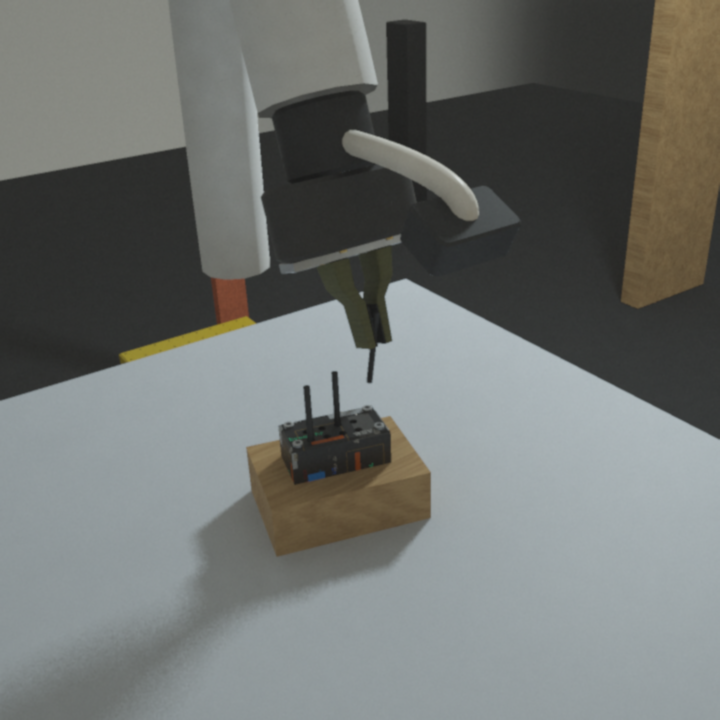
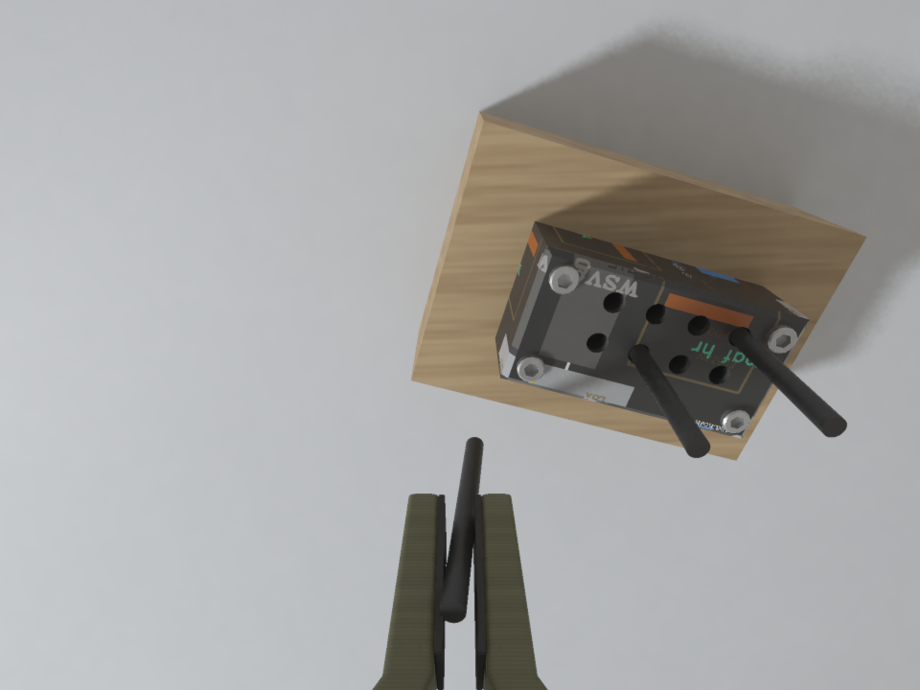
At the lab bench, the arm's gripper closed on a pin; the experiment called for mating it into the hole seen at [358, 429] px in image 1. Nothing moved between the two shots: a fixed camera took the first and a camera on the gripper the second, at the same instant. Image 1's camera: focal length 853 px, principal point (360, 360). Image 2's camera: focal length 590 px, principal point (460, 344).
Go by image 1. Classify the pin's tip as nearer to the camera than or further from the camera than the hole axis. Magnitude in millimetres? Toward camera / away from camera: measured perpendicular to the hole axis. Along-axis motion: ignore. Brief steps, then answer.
Image 1: tip at (369, 381), hole at (358, 429)
Image 2: tip at (474, 444), hole at (614, 302)
Let g be the gap along the axis, d the offset away from image 1's camera, and s the offset to the right in image 1
s ≈ 8.2 mm
In image 1 it looks 30.7 mm out along the axis: 0.84 g + 0.54 d - 0.01 s = 30.7
In image 2 it looks -43.0 mm across the axis (right is positive): -0.94 d - 0.35 s = -43.0
Solving: g = 9.2 mm, d = 42.7 mm
So: 42.7 mm further
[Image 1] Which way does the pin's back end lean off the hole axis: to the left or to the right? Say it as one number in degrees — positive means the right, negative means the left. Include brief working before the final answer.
Tip at (369, 381)
50 mm back along its center line: (376, 313)
If it were straight, that would be at (366, 312)
The difference has a component of 9.8 px to the right
At about 1.6 px/mm, that's 9.8 / 1.6 = 6.1 mm
Its back end leans asin(6.1 / 50) = 7° that way, so its tip points to the left
So: 7
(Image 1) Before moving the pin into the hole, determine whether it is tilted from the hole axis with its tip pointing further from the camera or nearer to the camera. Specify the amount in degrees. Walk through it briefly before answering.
Tip at (369, 381)
50 mm back along its center line: (376, 313)
If it were straight, that would be at (366, 312)
The difference has a component of 0.8 px nearer to the camera
At about 0.68 px/mm, that's 0.8 / 0.68 = 1.2 mm
Its back end leans asin(1.2 / 50) = 1° that way, so its tip points further from the camera
So: 1° further
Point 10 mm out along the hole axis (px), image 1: (357, 415)
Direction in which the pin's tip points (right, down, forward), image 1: [-0.08, 0.87, 0.49]
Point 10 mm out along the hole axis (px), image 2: (625, 320)
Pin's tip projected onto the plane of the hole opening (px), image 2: (474, 423)
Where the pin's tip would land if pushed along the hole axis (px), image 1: (369, 393)
